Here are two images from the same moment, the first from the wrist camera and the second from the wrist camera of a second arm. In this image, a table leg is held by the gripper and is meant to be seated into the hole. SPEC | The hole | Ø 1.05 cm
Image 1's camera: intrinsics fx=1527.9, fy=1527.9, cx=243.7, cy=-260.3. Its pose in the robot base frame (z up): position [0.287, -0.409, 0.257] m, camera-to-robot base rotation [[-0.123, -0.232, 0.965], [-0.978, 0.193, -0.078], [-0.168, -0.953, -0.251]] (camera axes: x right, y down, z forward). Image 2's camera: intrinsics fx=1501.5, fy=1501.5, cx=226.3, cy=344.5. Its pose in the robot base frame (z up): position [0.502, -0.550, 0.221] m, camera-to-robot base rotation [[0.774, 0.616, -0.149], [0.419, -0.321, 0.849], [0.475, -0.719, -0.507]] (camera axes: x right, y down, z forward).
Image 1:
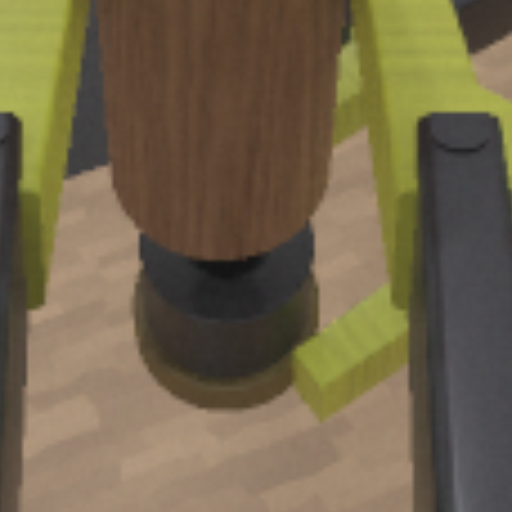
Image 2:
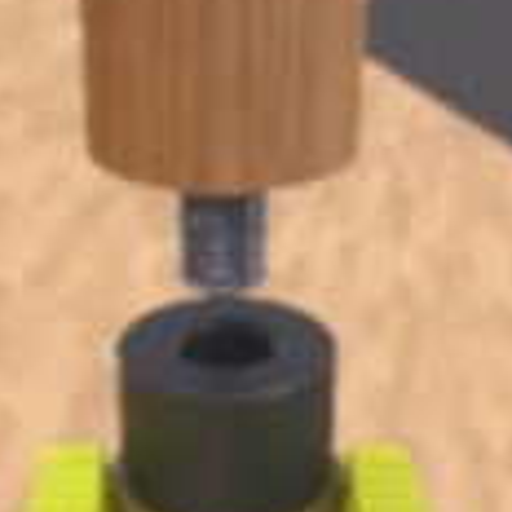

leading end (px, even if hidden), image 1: (220, 221)
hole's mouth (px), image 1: (227, 239)
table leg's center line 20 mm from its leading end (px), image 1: (220, 138)
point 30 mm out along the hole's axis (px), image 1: (228, 116)
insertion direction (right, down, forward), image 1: [-0.01, 0.74, 0.67]
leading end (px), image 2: (222, 277)
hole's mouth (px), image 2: (226, 341)
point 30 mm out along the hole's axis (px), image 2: (226, 76)
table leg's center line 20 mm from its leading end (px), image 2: (222, 100)
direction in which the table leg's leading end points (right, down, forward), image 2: [0.00, 0.89, 0.46]
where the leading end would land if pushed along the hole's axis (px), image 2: (222, 335)
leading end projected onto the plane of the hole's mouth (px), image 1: (220, 247)
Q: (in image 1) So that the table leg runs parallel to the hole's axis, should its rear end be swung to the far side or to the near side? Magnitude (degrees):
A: 0 deg
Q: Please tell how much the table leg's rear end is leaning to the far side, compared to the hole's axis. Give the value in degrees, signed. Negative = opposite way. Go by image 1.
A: 0
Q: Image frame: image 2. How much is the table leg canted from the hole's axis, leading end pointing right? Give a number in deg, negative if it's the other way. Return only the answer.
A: 0
